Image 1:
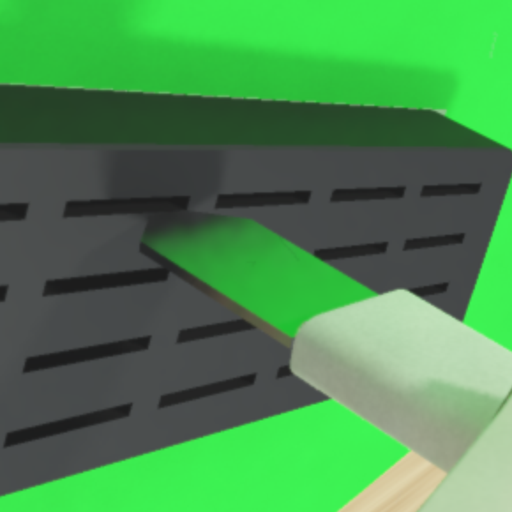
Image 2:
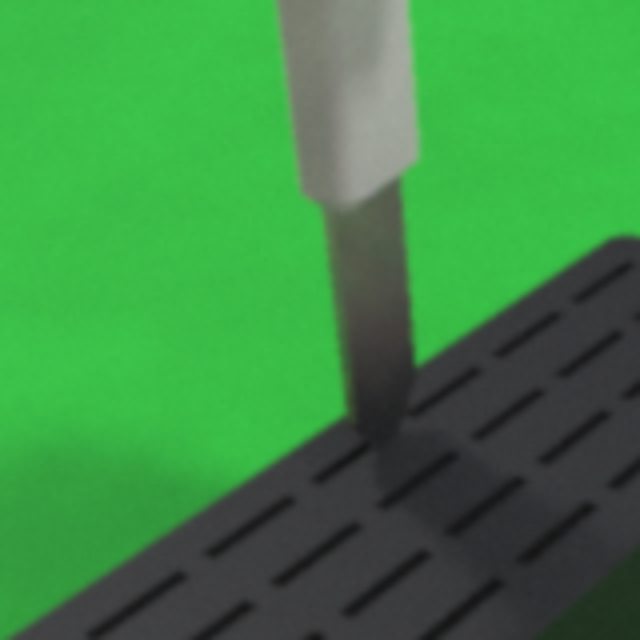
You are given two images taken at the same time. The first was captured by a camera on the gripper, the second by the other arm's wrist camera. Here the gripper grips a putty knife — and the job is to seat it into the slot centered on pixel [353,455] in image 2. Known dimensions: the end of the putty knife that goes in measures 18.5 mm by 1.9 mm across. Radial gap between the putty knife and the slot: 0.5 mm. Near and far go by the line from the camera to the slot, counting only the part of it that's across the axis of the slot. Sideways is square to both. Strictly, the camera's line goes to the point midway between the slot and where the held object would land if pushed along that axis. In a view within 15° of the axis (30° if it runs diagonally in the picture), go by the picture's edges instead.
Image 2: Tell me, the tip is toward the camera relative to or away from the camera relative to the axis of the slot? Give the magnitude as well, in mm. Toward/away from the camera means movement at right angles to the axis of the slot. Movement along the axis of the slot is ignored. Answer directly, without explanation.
3 mm away

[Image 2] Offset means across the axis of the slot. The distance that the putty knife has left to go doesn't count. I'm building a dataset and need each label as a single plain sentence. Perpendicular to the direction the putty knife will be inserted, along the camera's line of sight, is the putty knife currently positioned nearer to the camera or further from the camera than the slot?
It is positioned further from the camera.

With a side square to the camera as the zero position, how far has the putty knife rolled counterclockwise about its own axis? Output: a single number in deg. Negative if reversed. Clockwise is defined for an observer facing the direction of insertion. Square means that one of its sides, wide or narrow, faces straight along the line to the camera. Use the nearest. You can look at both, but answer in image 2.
-35

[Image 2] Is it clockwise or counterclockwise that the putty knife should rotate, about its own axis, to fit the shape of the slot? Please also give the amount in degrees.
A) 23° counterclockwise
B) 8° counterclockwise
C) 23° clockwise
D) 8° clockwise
D

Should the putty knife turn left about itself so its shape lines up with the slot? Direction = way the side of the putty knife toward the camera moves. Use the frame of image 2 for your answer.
yes

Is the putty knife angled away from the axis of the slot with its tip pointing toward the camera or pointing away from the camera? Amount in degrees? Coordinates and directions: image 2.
0°
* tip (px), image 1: [166, 215]
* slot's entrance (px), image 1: [130, 206]
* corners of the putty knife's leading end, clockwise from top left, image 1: [149, 215], [183, 209], [183, 214], [149, 220]
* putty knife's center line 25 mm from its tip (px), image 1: [267, 277]
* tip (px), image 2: [387, 441]
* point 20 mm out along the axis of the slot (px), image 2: [340, 342]
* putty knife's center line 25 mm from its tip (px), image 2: [373, 298]
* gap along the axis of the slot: 0 mm
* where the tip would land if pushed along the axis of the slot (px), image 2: [387, 442]
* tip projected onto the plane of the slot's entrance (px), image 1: [166, 214]
